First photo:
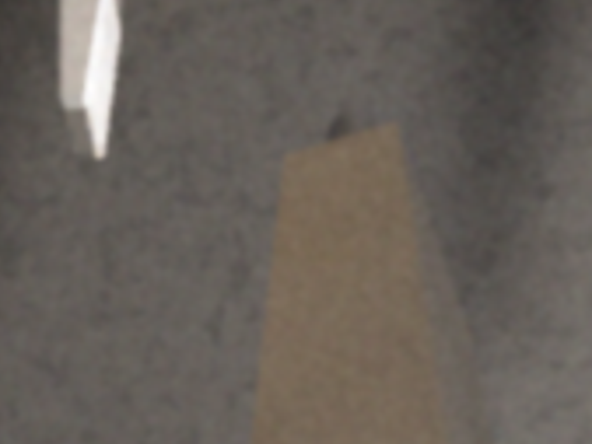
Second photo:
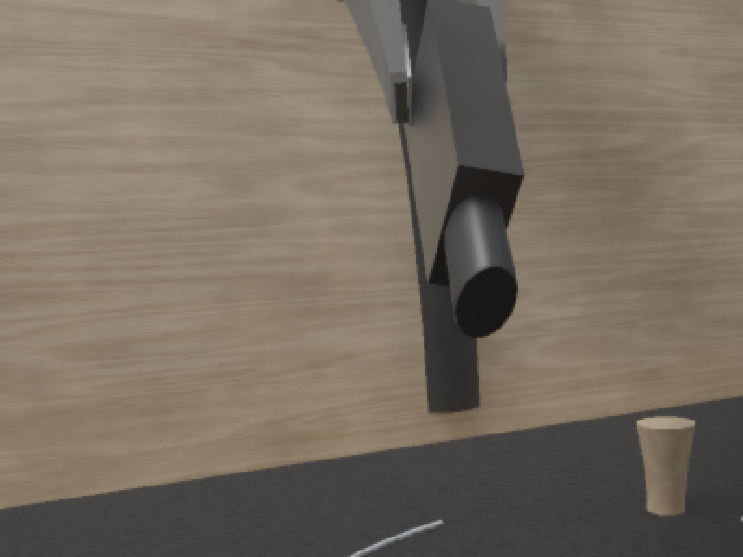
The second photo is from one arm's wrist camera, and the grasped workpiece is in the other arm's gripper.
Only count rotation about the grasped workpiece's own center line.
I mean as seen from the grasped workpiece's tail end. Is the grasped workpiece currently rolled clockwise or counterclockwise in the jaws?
counterclockwise
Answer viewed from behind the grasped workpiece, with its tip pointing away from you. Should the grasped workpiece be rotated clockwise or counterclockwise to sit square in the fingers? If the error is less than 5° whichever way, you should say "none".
clockwise
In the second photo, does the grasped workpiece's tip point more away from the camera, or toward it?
toward
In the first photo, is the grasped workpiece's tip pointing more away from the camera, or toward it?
away
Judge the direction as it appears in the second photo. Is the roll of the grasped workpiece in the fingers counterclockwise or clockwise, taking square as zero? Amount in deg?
clockwise, 13°
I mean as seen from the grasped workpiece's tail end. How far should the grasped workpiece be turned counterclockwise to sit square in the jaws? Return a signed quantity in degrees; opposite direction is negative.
-13
